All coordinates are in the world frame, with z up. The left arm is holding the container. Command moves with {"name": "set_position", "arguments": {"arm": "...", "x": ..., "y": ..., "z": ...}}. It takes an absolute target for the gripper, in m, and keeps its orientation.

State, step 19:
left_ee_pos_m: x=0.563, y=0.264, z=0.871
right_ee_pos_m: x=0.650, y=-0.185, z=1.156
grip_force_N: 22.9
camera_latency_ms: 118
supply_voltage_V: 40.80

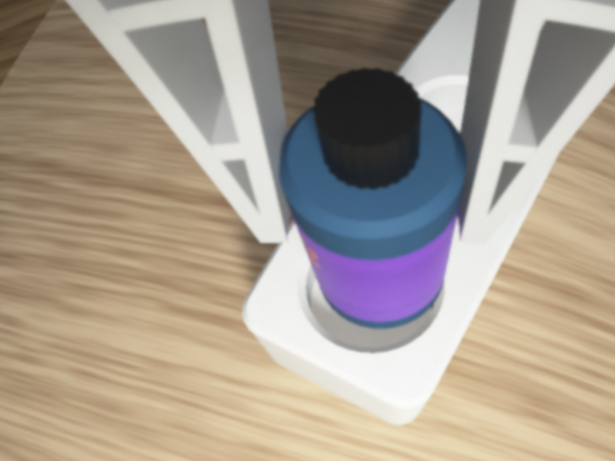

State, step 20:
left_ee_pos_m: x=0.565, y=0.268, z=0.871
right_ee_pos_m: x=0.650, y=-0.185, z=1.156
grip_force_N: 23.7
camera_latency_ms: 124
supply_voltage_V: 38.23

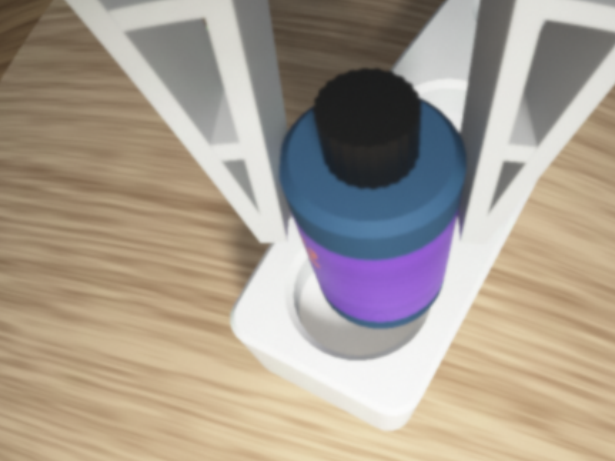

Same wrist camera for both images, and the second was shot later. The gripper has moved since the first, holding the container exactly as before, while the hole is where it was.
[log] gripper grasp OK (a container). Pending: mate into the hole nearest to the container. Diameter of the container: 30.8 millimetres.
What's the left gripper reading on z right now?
0.871 m
